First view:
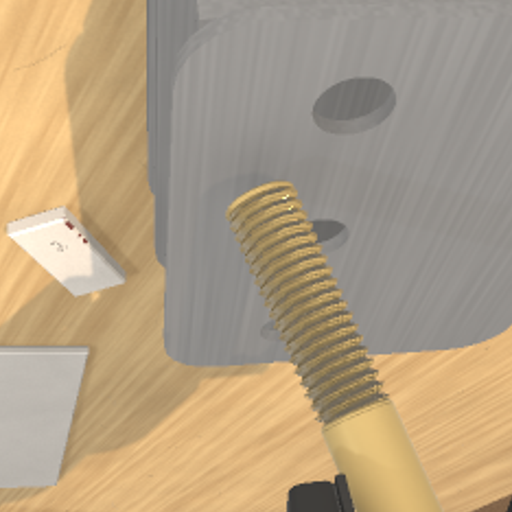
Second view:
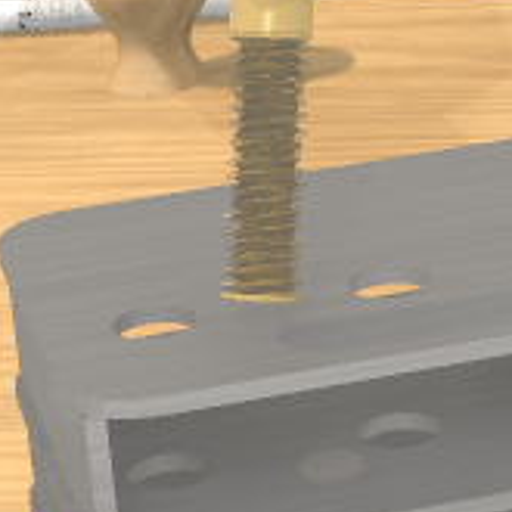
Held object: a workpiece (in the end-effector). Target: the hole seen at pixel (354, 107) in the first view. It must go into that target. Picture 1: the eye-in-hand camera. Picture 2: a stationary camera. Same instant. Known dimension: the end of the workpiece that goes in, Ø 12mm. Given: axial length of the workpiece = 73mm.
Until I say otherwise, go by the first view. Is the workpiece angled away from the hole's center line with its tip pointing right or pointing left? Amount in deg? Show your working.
Tip at (258, 199)
50 mm back along its center line: (393, 497)
If it were straight, that would be at (307, 509)
The difference has a component of 84.0 px right
At about 7.19 px/mm, that's 84.0 / 7.19 = 11.7 mm
Its tail end leans asin(11.7 / 50) = 14° that way, so its tip points left
So: 14° left
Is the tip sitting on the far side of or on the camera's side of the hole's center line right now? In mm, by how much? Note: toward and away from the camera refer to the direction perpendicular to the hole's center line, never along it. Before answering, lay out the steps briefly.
The first view: tip at (258, 199), hole at (354, 107)
The second view: tip at (262, 300), hole at (154, 321)
Let g be the gap along the axis, d the offset away from the first view's camera, and s the offset to the right in the first view
s ≈ -16.7 mm
In the first view it looks 9.8 mm out along the axis: 0.78 g + 0.62 d + 0.05 s = 9.8
In the second view it looks 15.4 mm across the axis (right is positive): 0.91 d - 0.42 s = 15.4
Solving: g = 6.3 mm, d = 9.2 mm
So: 9.2 mm to the far side
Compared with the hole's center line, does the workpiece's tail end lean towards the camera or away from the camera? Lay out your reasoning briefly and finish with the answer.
If it were straight, the workpiece would be seen about 56° from end-on
It's seen about 71° from end-on
Its tail end leans 71 - 56 = 15° away from the camera, so its tip points towards the camera
So: away
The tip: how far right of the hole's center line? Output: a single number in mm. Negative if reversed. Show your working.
Tip at (258, 199), hole at (354, 107)
Gap along the axis ≈ 6.1 mm
Pushed straight in, it lands at (253, 167)
Its miss has a component of 109.6 px left
Scale that way ≈ 6.57 px/mm
Offset = 109.6 / 6.57 = 16.7 mm
So: -16.7
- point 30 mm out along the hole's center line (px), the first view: (393, 283)
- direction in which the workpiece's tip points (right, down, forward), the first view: [-0.39, -0.90, 0.18]
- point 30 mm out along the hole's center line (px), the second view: (133, 125)
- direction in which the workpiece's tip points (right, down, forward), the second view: [-0.03, 1.00, 0.04]
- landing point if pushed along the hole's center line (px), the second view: (266, 339)
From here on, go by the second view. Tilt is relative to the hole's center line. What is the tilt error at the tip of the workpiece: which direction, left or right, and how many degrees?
Left, 8°
